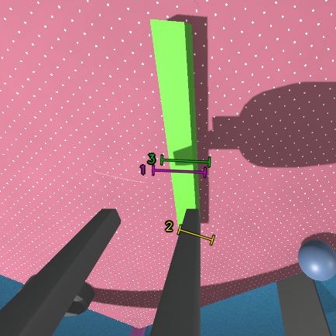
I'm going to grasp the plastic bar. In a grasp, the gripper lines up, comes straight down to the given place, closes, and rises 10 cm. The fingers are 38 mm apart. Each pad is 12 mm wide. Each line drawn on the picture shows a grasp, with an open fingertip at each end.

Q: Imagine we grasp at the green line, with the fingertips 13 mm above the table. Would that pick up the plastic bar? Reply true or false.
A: true
